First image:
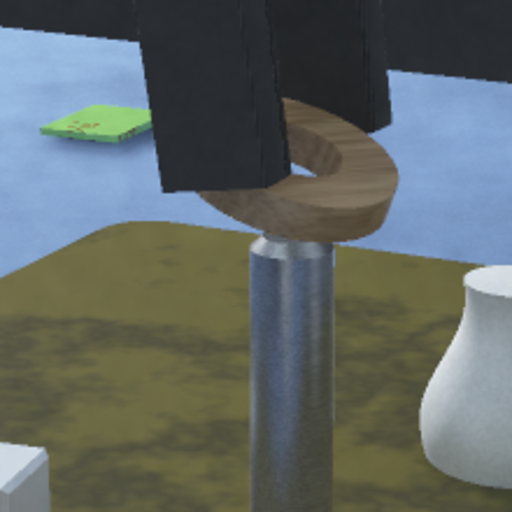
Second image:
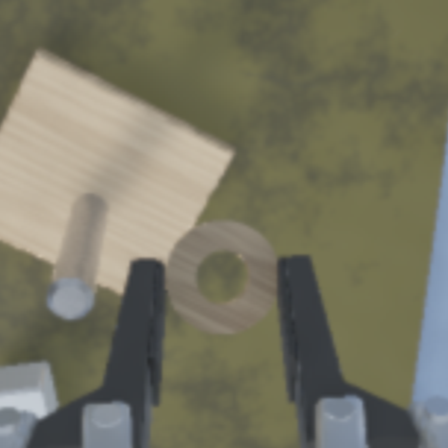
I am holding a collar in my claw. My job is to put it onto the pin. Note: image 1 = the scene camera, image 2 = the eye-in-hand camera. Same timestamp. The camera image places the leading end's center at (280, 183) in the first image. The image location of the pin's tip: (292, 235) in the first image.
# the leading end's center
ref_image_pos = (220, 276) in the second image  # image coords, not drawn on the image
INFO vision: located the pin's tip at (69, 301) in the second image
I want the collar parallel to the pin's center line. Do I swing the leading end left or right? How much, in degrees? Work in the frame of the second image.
right, 3°
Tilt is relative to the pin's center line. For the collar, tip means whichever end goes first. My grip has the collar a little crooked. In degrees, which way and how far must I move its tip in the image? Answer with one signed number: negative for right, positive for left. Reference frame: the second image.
-3°
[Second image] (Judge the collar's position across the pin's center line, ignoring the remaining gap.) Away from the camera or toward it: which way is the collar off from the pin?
toward
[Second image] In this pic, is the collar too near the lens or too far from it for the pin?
Too near
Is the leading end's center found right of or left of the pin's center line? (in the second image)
right
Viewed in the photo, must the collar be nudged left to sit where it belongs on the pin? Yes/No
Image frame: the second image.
Yes
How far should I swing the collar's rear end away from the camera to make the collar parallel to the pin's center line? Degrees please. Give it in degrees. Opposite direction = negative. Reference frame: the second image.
+21
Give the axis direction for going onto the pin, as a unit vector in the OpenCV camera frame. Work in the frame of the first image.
[0.02, 0.97, 0.25]
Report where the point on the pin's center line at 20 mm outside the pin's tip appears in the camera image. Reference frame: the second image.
(59, 345)
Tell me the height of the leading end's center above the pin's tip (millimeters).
15.5 mm
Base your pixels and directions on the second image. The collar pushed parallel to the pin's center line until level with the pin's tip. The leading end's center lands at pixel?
(217, 246)
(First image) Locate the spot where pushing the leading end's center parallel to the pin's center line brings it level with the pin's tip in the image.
(280, 328)
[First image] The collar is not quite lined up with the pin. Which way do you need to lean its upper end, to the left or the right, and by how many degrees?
To the left, 16°
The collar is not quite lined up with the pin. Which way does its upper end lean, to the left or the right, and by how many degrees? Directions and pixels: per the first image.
To the right, 16°
